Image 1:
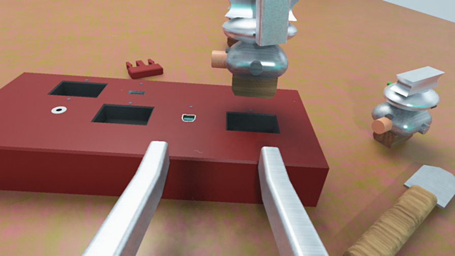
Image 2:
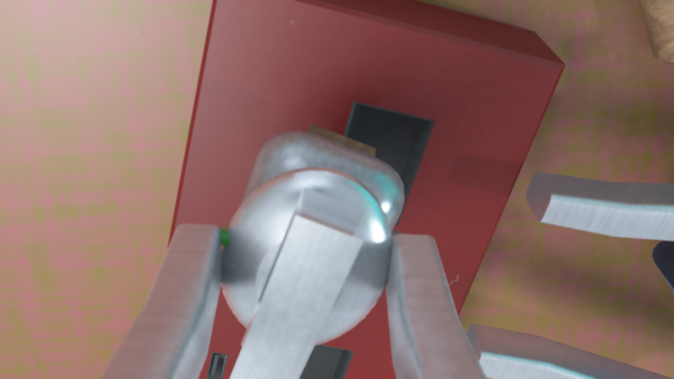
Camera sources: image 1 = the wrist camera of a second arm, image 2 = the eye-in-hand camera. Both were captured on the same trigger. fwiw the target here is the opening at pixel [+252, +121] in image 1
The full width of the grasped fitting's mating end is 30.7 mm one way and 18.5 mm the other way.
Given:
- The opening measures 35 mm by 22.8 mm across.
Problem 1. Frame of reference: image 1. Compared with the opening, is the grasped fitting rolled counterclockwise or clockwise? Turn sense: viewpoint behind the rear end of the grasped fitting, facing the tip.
clockwise

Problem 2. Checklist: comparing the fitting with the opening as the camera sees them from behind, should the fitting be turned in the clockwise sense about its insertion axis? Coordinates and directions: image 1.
No

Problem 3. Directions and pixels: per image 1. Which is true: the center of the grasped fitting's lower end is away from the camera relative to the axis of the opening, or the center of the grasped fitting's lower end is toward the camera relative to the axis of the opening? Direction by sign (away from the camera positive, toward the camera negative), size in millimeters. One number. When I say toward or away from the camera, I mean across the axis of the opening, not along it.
16.2

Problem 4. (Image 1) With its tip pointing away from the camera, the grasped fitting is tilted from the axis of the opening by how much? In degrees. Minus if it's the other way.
-6

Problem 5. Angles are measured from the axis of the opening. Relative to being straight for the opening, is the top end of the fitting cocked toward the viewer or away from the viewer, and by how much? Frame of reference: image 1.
Away from the viewer, 6°

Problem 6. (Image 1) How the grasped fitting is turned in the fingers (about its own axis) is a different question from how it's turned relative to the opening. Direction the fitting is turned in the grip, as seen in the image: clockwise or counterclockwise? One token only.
clockwise

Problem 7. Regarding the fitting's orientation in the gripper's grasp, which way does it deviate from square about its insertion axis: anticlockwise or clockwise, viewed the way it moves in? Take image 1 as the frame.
Clockwise
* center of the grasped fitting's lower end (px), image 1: (253, 93)
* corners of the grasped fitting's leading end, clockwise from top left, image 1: (236, 88), (270, 91), (271, 98), (234, 95)
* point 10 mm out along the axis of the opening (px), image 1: (253, 109)
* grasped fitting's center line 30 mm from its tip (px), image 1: (257, 51)
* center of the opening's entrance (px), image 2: (377, 166)
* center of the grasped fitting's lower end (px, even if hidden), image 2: (325, 175)
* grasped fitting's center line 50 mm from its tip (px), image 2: (301, 276)
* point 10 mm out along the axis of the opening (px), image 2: (379, 181)
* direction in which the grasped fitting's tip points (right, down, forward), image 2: [0.09, -0.46, 0.88]
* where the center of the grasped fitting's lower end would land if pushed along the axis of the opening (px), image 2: (325, 153)
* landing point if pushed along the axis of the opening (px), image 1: (251, 110)
